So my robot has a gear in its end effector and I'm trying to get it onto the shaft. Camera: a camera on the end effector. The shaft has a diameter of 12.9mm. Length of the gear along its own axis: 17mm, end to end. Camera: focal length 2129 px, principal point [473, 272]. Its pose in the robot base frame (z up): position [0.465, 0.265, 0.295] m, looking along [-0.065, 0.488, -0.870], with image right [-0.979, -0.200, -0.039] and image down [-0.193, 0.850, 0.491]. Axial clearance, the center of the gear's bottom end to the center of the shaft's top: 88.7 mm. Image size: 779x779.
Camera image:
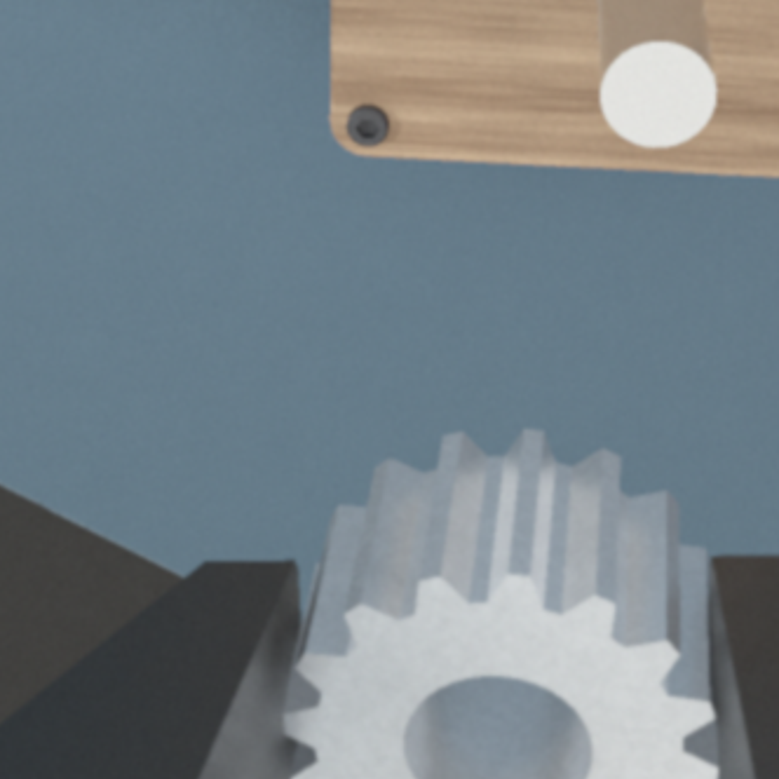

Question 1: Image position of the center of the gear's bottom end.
[513, 595]

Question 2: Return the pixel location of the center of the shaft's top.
[658, 95]

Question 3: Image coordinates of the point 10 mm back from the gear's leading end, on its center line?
[504, 681]

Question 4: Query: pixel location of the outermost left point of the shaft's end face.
[600, 97]

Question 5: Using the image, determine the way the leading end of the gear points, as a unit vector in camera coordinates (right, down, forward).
[0.08, -0.49, 0.87]

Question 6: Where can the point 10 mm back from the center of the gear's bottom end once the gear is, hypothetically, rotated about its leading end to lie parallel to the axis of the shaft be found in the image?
[510, 681]

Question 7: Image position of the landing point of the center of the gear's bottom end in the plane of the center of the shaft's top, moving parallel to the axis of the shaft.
[531, 103]

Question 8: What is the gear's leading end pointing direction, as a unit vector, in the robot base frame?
[-0.04, -0.01, -1.00]

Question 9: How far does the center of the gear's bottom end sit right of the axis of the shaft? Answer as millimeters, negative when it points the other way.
-14.2

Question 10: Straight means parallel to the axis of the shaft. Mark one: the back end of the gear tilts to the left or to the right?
left

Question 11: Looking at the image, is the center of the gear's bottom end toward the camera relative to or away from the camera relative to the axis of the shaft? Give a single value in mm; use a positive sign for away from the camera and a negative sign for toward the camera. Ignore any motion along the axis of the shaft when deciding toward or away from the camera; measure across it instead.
0.5

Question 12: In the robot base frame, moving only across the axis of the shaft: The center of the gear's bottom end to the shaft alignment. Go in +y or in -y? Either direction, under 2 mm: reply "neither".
-y

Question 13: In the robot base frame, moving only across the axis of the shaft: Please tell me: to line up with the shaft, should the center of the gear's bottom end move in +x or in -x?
-x

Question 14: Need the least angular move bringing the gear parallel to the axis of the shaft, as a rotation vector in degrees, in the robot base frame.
[1, -2, 0]
